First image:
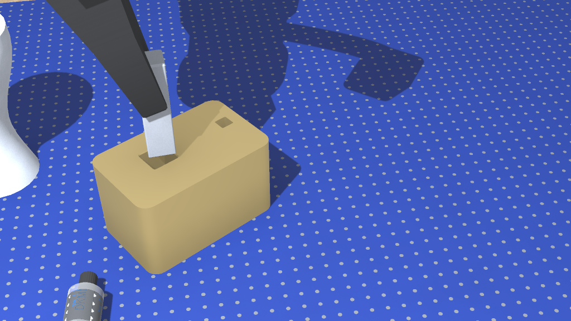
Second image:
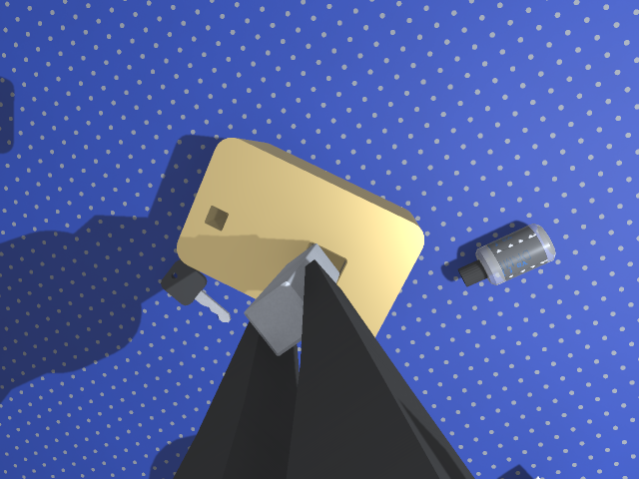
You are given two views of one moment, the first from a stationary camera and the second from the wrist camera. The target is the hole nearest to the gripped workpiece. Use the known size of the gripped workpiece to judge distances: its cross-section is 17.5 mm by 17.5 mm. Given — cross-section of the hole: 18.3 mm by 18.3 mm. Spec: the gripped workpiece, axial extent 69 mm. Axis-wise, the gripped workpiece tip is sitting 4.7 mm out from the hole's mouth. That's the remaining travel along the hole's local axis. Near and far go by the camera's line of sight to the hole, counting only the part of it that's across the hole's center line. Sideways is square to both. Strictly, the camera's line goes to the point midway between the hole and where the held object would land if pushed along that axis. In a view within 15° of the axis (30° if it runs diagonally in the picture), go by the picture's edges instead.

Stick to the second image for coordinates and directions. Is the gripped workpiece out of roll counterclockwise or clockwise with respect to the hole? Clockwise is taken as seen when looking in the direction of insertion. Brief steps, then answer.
Across its tip, its midline runs from (302, 255) to (323, 282)
Matched to the hole, that would run from (297, 261) to (328, 276)
So it's rolled about 27° clockwise
Answer: clockwise
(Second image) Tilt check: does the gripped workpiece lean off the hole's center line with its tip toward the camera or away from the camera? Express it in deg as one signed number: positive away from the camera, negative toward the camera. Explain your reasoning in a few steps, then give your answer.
If it were straight, the gripped workpiece would be seen about 15° from end-on
It's seen about 15° from end-on
Its rear end leans 15 - 15 = 0°
Answer: 0
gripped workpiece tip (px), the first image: (161, 148)
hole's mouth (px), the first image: (158, 155)
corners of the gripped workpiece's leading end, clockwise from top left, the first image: (147, 142), (171, 139), (174, 154), (150, 157)
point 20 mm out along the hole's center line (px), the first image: (154, 131)
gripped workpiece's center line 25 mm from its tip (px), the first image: (156, 117)
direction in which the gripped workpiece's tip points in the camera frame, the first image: [0.00, 0.76, 0.65]
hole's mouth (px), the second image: (320, 269)
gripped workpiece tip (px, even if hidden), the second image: (313, 269)
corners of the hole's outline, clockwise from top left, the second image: (310, 242), (347, 260), (329, 295), (293, 277)
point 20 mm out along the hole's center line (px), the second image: (314, 280)
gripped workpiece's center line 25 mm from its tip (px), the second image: (304, 283)
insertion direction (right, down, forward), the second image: [0.13, -0.17, 0.98]
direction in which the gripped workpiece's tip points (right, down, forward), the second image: [0.13, -0.17, 0.98]
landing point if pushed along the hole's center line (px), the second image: (314, 266)
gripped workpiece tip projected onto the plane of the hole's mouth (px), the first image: (161, 154)
